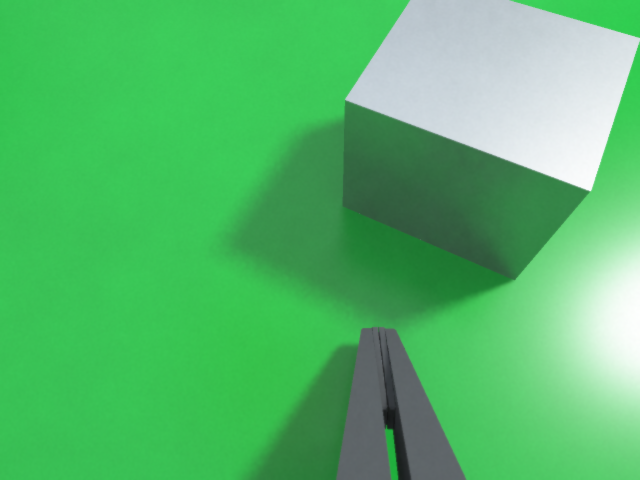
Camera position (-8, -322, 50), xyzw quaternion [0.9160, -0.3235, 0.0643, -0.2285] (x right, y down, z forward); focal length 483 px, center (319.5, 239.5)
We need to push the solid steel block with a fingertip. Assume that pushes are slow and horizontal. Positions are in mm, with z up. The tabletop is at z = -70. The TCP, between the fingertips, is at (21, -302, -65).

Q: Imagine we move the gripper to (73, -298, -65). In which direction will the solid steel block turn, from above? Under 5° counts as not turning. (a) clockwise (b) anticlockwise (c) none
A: b

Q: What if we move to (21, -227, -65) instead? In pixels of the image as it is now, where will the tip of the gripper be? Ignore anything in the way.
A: (210, 145)
